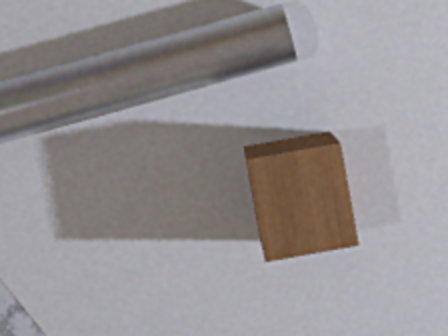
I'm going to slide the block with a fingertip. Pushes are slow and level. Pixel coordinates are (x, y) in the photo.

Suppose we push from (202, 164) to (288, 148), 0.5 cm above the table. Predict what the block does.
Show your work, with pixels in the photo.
In the photo, it goes mostly right.
The center of mass is at (298, 193). Projected to the push's height, it's at (295, 187).
The push's line passes above the center of mass.
Pushing right, above the center of mass, turns it clockwise.
Answer: It slides, and turns clockwise by about 30° (seen from above).
